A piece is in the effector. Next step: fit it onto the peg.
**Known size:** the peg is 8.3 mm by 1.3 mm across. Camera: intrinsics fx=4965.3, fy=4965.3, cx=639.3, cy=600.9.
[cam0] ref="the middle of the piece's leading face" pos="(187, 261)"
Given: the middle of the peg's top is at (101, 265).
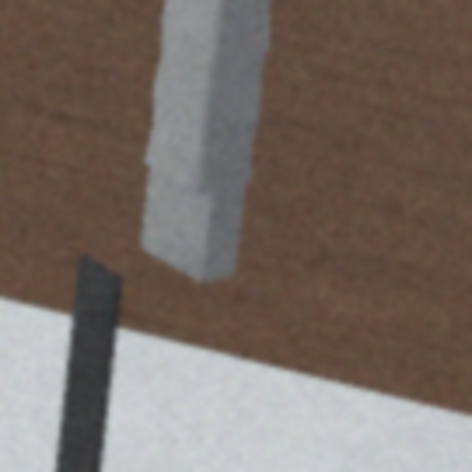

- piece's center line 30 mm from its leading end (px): (213, 47)
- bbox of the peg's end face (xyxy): [78, 252, 124, 279]
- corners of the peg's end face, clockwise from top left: (78, 254), (86, 252), (124, 277), (116, 279)
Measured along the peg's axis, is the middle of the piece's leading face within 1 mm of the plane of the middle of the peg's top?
yes
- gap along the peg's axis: 0.1 mm
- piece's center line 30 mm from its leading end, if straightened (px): (213, 47)
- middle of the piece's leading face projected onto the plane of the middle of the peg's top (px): (187, 262)
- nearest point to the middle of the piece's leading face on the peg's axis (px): (101, 264)
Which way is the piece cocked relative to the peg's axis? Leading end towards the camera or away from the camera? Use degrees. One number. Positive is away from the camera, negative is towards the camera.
0
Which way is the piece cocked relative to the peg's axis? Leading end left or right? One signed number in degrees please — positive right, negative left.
0
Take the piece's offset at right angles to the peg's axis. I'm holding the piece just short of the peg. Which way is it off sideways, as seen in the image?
Right.
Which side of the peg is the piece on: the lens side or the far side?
the far side
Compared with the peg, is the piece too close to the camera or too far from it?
Too far
